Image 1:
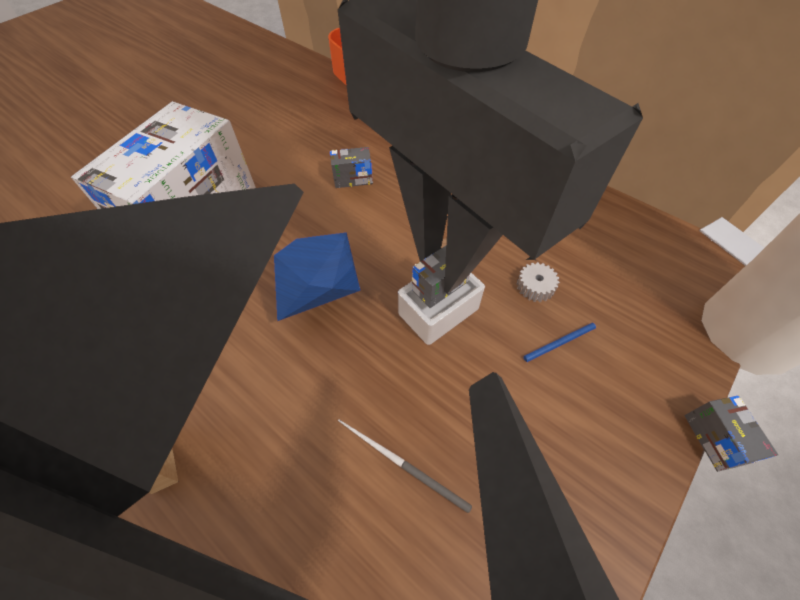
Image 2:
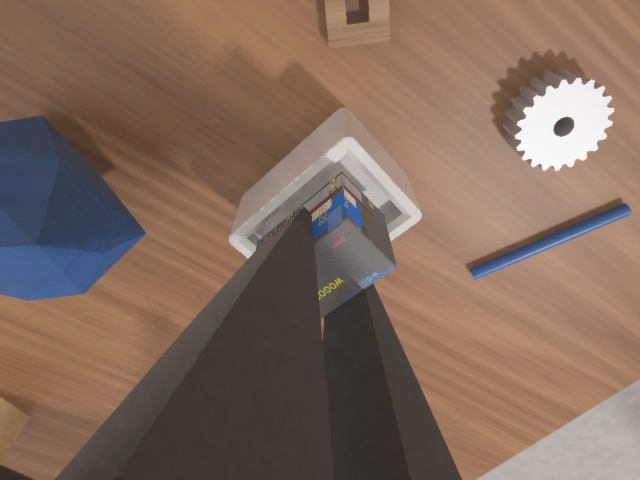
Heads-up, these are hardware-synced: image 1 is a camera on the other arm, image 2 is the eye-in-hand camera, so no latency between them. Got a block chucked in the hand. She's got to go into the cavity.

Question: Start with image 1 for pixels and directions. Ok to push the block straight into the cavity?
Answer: Yes. It's lined up and straight, so push it straight in.
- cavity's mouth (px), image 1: [441, 288]
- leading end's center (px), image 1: [440, 286]
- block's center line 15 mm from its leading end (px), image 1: [441, 274]
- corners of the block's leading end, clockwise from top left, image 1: [411, 290], [449, 265], [468, 282], [430, 309]
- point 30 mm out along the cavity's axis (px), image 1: [444, 264]
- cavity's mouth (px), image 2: [323, 229]
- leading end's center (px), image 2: [319, 227]
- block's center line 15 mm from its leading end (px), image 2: [319, 252]
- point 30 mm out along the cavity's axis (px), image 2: [324, 283]
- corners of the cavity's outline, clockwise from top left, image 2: [245, 241], [347, 155], [403, 216], [304, 289]
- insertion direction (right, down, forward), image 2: [0.00, -0.54, 0.84]
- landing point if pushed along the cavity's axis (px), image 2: [319, 225]
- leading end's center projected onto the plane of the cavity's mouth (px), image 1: [439, 287]
